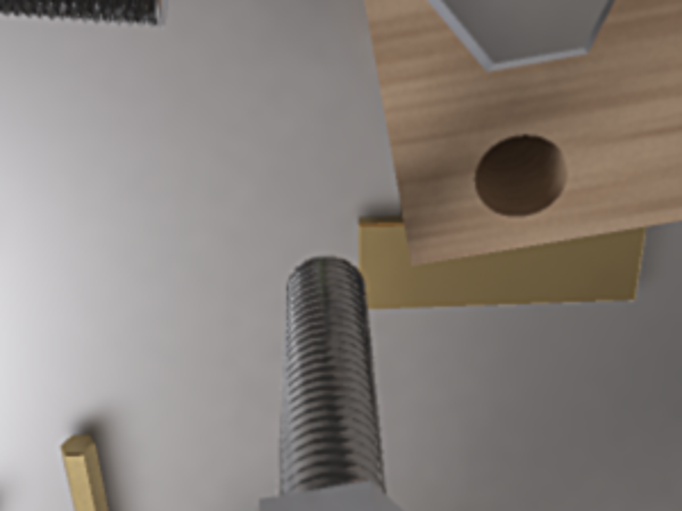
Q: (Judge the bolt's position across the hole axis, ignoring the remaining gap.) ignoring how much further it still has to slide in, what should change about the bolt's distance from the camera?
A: make it closer
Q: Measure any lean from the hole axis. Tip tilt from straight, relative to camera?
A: 4.0° away from the camera.
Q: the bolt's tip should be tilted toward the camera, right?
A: yes
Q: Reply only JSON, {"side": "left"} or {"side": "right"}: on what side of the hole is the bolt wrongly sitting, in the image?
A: {"side": "left"}
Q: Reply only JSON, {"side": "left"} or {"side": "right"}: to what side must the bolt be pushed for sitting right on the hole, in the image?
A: {"side": "right"}
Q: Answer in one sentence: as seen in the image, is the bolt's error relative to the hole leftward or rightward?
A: Its error is leftward.
